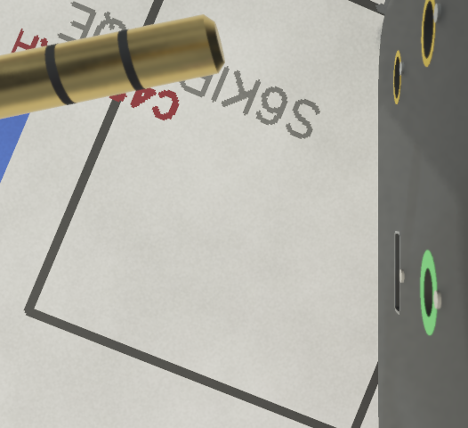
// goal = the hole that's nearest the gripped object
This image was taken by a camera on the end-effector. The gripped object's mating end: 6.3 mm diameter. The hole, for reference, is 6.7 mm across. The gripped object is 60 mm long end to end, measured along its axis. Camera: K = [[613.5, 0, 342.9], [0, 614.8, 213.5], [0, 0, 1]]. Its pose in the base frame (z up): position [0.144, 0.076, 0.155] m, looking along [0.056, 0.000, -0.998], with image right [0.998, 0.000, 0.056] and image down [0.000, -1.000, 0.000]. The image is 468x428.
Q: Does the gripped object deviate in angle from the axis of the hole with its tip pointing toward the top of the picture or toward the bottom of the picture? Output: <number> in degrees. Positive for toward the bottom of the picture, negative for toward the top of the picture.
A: -12
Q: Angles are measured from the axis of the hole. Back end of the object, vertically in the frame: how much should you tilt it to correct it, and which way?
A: 12°, up
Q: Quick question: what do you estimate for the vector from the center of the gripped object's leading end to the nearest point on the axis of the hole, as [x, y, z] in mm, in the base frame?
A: [0.0, 3.3, -5.2]
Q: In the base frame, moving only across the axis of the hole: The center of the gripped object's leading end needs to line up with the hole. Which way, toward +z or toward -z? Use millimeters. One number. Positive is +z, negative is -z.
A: -5.2
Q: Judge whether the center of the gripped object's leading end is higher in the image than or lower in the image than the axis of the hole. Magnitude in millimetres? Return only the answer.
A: Lower, 1.7 mm
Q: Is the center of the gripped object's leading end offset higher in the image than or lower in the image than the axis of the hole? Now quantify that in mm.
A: Lower, 1.7 mm
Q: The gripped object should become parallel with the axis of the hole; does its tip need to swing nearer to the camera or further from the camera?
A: Nearer
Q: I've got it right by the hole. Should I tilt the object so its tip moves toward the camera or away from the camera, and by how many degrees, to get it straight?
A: Tip toward the camera, 4°
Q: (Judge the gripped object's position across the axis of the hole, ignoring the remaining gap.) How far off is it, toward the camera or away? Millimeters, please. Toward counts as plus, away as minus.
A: +5.9 mm
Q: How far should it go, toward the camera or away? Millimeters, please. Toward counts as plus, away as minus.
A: -5.9 mm
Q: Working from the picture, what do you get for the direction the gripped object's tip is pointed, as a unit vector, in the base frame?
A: [0.98, 0.22, -0.01]
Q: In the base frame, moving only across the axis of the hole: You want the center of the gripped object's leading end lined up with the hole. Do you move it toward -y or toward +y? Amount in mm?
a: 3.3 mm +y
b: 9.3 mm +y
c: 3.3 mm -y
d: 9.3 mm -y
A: a
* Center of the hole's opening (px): (428, 30)
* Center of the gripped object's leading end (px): (219, 42)
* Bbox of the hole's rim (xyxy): [423, 0, 434, 58]
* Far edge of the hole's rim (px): (423, 30)
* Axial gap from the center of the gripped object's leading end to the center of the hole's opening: 24.0 mm
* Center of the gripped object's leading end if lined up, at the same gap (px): (226, 26)
